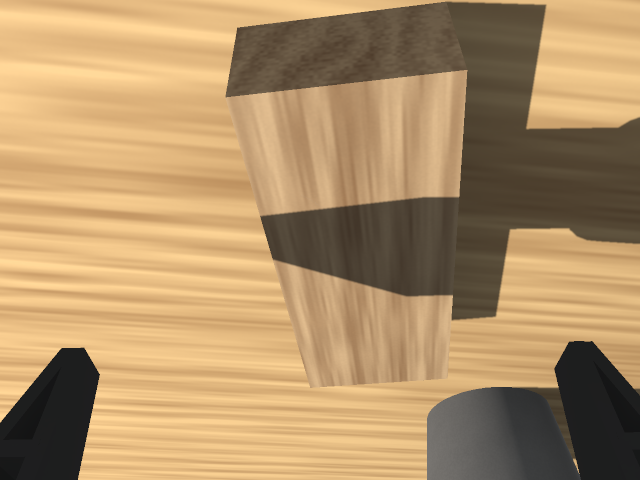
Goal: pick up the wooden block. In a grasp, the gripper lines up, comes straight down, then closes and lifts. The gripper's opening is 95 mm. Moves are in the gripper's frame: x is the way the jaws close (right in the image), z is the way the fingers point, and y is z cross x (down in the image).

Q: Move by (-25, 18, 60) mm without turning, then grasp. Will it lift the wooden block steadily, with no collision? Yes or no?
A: No
